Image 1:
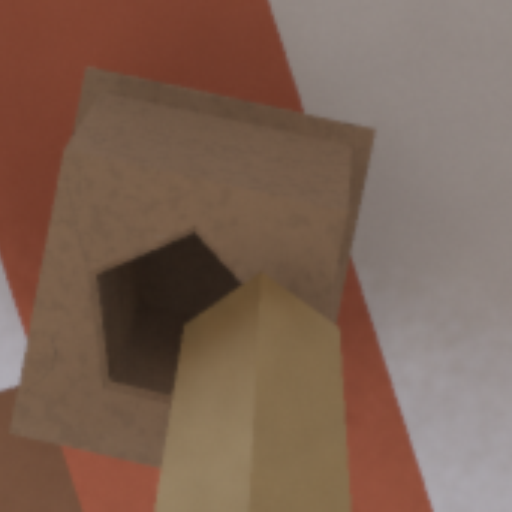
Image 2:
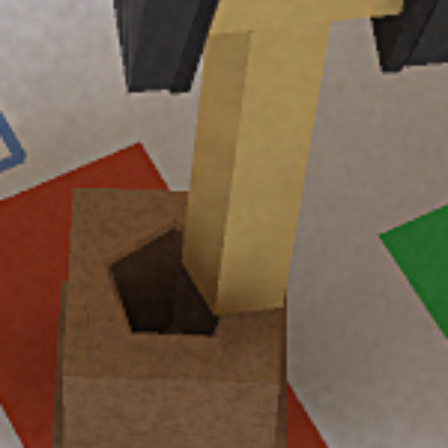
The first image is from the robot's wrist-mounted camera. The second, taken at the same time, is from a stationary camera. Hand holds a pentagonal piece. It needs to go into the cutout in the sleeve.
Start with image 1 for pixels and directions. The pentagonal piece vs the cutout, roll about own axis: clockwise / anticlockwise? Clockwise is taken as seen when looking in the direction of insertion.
anticlockwise

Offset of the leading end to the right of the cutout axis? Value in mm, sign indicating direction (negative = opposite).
8

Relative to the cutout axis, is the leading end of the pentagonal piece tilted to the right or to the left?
left
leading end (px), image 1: (261, 351)
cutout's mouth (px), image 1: (176, 323)
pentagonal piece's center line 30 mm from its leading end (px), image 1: (255, 483)
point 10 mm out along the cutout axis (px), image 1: (165, 359)
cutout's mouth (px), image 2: (173, 283)
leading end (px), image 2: (239, 270)
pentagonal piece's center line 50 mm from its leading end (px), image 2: (274, 25)
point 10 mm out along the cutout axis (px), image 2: (175, 239)
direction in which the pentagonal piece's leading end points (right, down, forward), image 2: [-0.04, 0.62, 0.78]
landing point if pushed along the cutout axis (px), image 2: (238, 283)
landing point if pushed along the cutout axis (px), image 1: (263, 340)
